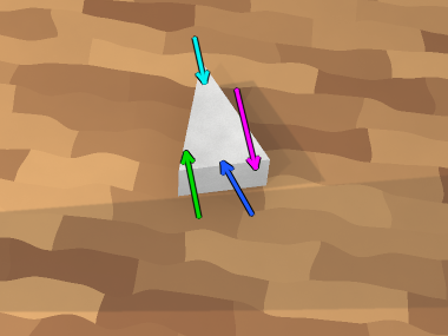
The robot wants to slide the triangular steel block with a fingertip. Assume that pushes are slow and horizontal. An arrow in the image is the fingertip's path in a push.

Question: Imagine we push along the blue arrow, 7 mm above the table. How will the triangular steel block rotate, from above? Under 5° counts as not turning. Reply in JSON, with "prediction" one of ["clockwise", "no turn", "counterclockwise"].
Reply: {"prediction": "no turn"}
